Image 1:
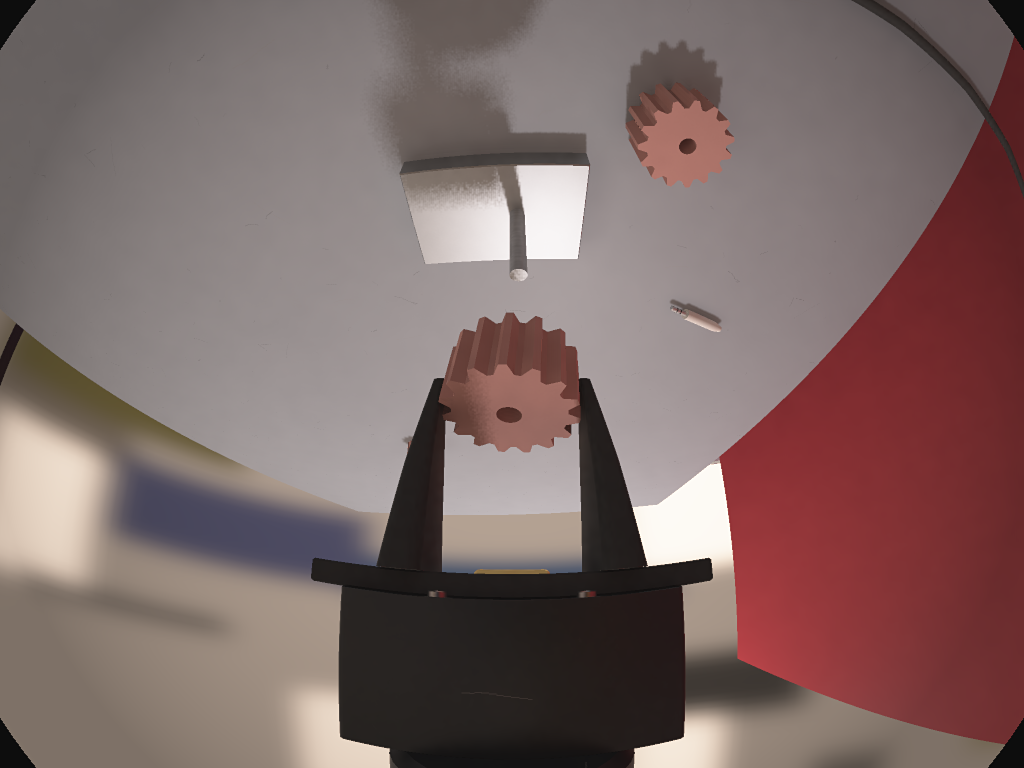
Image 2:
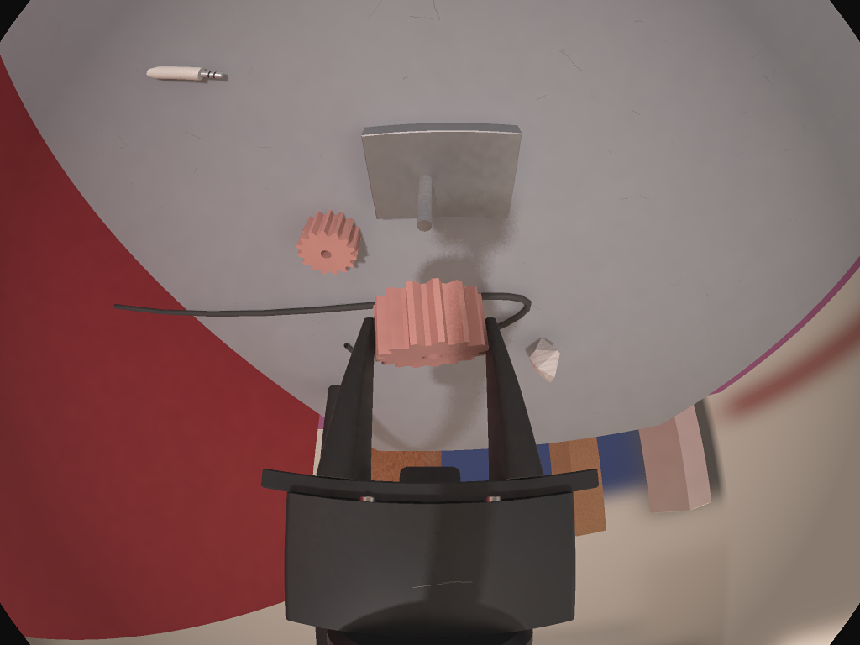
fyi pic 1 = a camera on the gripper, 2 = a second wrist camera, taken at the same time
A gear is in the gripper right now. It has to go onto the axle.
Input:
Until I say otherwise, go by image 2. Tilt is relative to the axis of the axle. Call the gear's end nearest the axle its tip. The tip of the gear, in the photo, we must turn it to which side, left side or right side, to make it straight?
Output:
right
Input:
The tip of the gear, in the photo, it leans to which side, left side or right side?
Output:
left
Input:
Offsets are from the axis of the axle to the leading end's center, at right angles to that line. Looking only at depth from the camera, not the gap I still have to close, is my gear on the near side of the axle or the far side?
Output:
It's on the far side.
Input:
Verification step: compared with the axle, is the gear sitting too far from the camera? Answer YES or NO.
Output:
YES
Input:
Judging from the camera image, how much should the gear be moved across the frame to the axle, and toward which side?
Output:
1.9 mm toward the left
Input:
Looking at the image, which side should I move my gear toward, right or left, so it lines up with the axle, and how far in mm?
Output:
Left, 1.9 mm
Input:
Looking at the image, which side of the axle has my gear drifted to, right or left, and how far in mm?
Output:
Right, 1.9 mm
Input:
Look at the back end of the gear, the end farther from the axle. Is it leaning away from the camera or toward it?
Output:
Away
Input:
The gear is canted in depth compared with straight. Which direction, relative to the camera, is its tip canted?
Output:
Toward the camera
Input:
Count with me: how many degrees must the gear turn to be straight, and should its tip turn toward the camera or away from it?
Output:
14 degrees, away from the camera.
